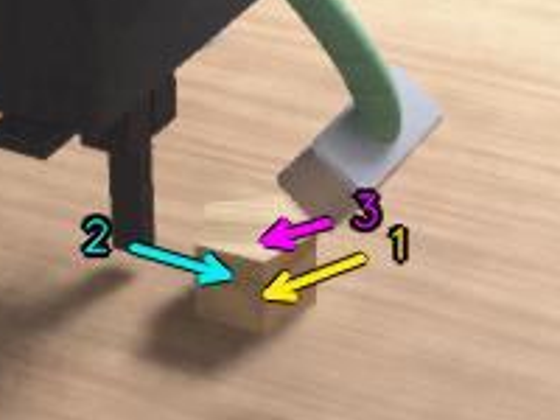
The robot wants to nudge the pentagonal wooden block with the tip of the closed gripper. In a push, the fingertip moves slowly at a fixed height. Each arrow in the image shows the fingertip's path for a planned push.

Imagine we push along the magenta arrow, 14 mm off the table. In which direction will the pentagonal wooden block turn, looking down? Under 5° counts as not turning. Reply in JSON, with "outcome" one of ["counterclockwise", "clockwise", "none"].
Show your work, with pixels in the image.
The push goes from (328, 222) to (266, 240).
In the image, it goes mostly left.
The center of mass is at (252, 263).
The push's line passes above the center of mass.
Pushing left, above the center of mass, turns it counterclockwise.
Answer: {"outcome": "counterclockwise"}
